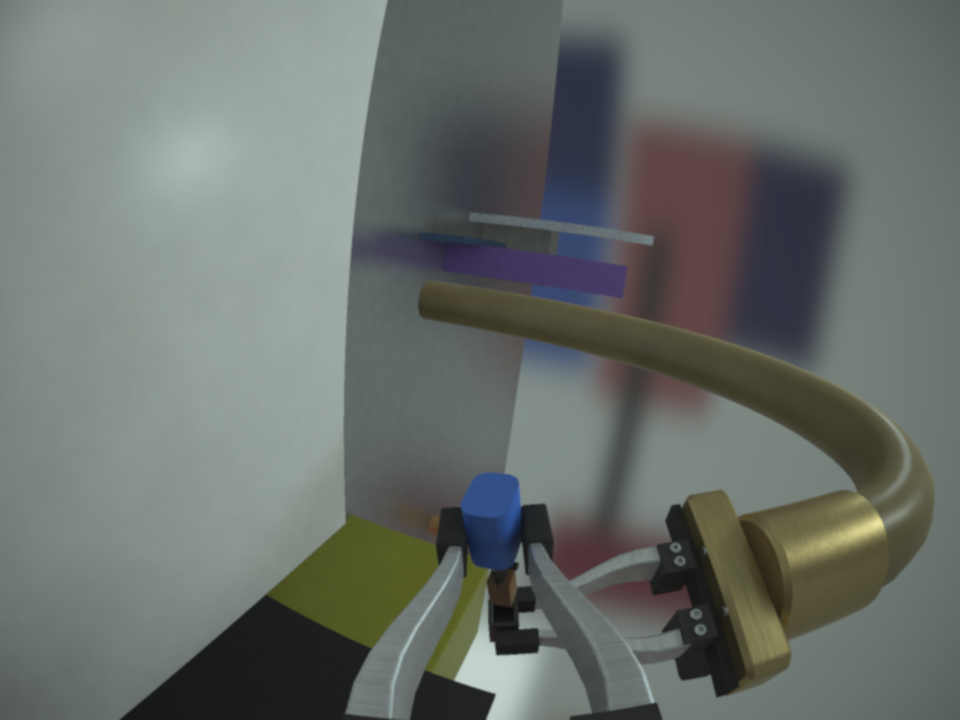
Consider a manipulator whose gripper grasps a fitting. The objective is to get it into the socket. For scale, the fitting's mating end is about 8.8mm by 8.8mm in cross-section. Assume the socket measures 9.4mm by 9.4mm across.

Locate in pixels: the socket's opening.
[503, 612]

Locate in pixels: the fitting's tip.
[503, 597]

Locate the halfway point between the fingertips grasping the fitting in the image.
[494, 523]

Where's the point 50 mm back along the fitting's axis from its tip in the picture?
[492, 509]

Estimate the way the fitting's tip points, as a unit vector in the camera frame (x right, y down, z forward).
[0.11, 0.91, 0.40]

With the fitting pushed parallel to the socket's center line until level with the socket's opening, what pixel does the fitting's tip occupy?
[503, 617]

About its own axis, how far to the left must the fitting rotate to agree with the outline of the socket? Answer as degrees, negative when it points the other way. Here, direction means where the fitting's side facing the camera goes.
-18

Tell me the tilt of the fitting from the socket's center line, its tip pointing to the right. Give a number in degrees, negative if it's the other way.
4

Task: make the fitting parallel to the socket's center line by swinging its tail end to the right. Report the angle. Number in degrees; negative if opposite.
4

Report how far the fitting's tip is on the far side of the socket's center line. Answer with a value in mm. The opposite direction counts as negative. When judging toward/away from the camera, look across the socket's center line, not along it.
-3

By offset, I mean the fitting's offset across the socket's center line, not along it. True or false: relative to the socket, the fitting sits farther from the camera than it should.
False

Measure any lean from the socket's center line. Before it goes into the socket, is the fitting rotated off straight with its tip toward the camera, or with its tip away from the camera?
It's rotated with its tip toward the camera.

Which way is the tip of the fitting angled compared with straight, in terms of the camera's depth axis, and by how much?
Toward the camera, 11°

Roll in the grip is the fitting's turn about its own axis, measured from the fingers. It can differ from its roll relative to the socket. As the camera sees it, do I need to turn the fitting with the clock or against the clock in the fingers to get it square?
against

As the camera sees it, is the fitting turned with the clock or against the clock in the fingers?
with
